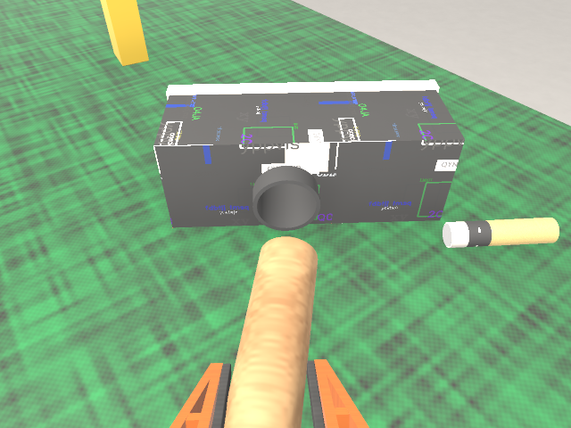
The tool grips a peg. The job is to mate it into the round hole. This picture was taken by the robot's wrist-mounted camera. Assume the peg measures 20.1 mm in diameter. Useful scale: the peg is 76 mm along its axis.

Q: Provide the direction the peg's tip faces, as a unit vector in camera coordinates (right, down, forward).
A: [0.13, -0.67, 0.73]
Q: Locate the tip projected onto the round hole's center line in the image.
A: (289, 252)
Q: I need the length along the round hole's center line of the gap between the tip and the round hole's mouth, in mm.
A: 24.0 mm
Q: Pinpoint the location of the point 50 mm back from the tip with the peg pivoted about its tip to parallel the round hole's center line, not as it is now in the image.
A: (297, 389)
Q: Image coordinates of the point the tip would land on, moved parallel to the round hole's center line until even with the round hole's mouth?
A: (287, 206)
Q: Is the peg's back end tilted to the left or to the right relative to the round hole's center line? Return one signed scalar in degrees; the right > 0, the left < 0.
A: -9
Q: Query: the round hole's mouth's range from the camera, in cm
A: 17.9 cm
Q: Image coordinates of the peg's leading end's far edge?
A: (290, 267)
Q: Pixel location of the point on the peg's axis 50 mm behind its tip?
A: (267, 389)
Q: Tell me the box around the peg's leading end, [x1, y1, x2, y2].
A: [267, 236, 312, 267]
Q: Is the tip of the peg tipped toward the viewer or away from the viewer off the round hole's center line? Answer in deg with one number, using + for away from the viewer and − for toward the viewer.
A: 0
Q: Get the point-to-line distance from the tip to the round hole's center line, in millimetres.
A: 0.1 mm
